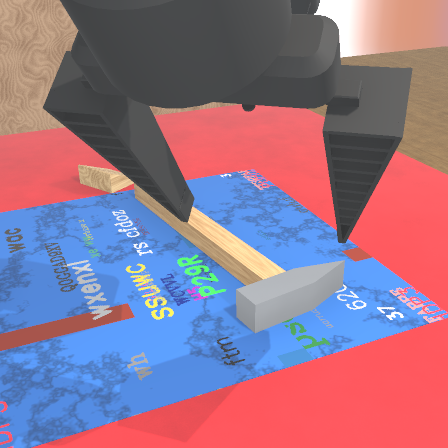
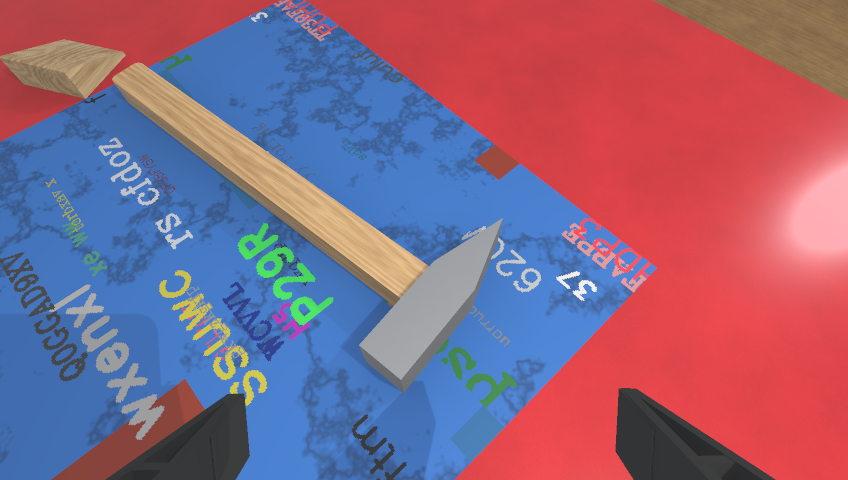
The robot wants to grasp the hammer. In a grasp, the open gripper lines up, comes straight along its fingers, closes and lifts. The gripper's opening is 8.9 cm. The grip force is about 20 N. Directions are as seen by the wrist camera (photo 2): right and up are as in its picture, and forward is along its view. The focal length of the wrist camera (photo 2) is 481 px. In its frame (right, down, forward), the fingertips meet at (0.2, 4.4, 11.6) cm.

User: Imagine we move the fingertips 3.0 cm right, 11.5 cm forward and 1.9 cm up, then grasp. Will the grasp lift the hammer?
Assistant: No.

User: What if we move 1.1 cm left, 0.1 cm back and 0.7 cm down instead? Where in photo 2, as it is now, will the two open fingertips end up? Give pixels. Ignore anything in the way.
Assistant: (197, 457) and (570, 452)

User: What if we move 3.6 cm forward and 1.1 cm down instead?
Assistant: (288, 415) and (571, 411)
